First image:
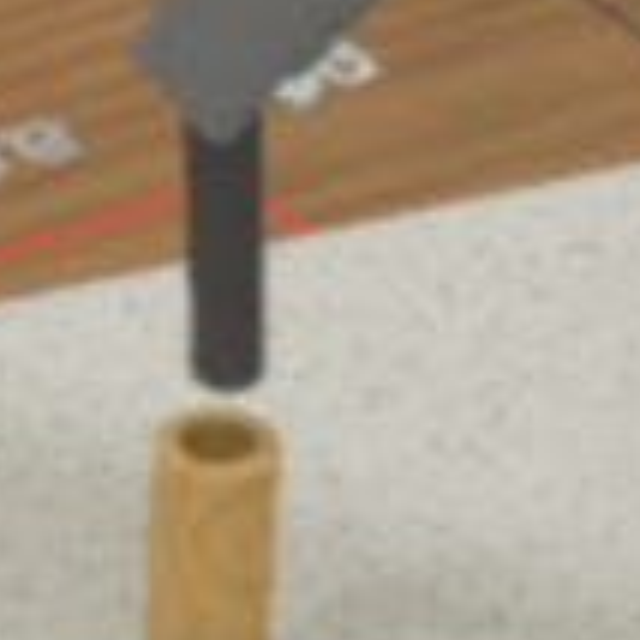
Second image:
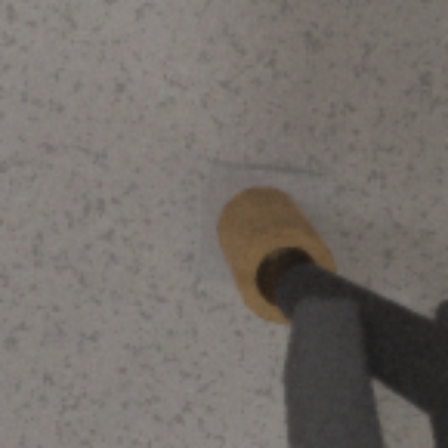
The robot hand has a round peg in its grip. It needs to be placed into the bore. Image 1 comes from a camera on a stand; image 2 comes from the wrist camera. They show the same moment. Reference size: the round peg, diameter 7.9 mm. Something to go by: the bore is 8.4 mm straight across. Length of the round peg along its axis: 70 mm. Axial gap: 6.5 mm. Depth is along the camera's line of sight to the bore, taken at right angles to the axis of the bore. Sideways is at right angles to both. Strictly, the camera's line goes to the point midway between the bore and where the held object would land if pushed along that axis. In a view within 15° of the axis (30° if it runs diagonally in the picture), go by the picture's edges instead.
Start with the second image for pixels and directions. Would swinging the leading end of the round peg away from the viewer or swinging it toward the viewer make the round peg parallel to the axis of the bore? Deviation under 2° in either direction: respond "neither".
toward
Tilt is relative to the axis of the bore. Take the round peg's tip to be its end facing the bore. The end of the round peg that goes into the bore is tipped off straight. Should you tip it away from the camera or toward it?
toward
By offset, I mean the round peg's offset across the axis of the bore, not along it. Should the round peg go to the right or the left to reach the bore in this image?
The left
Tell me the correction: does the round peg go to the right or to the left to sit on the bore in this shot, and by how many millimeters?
To the left, 0.8 millimeters
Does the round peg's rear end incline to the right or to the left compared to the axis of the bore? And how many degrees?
8° right
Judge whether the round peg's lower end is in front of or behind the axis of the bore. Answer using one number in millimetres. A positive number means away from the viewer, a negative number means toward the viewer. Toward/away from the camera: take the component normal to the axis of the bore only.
0.8
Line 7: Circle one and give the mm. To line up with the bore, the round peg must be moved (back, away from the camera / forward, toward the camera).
Forward, toward the camera, 0.8 mm
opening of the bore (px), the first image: (217, 441)
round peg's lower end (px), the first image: (228, 382)
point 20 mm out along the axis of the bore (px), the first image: (226, 271)
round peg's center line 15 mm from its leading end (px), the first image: (225, 244)
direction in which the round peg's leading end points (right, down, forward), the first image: [0.05, 0.90, 0.44]
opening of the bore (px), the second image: (287, 277)
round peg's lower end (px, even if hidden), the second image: (303, 292)
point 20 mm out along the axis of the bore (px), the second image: (311, 321)
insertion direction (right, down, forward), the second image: [0.00, -0.31, 0.95]
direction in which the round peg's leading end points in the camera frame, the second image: [-0.08, -0.18, 0.98]
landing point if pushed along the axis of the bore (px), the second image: (295, 279)
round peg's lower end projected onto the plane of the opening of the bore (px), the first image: (225, 436)
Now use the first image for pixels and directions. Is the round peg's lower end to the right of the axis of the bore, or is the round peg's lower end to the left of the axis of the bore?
right
